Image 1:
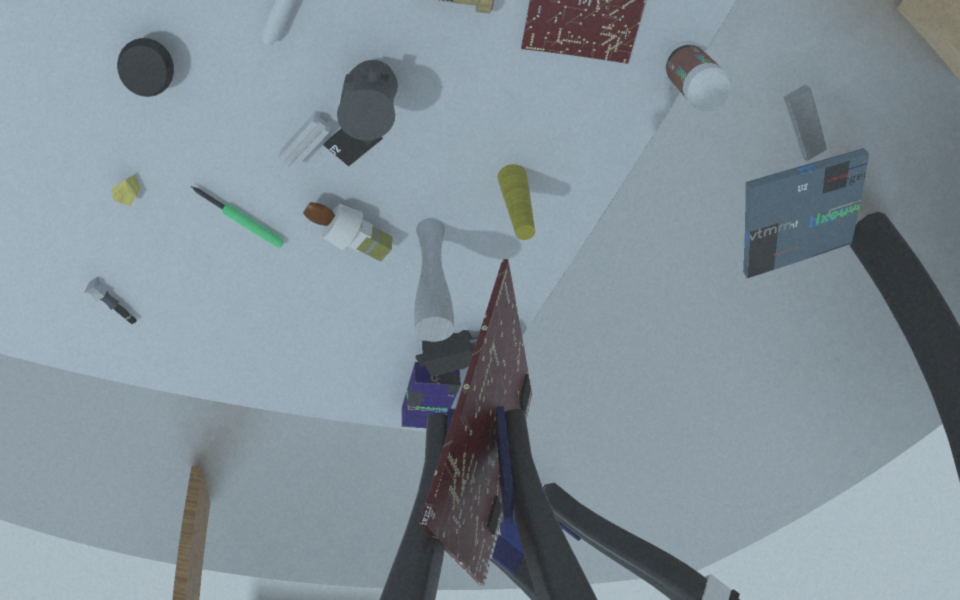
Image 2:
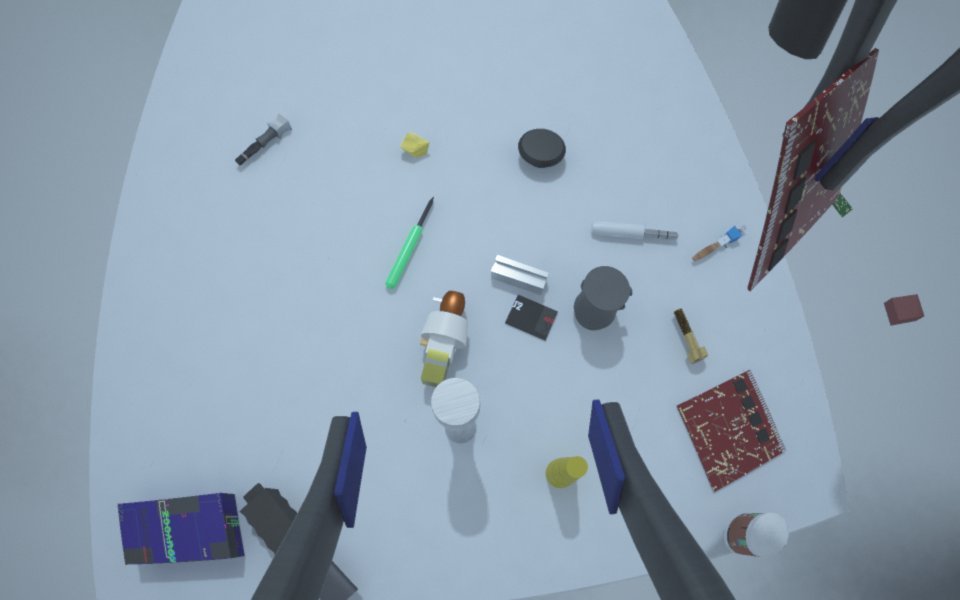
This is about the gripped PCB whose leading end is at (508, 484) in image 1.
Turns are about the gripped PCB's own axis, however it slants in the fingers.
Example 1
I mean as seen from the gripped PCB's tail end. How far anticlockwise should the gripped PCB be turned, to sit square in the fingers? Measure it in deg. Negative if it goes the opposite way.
18

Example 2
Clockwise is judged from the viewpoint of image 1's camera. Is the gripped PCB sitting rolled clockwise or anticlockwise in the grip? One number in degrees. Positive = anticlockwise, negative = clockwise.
-18

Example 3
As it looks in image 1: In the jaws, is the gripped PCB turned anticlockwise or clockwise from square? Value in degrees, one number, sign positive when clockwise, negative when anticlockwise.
18

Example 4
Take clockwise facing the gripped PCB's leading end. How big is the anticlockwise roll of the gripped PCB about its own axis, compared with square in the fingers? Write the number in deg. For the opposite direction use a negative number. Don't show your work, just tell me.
18
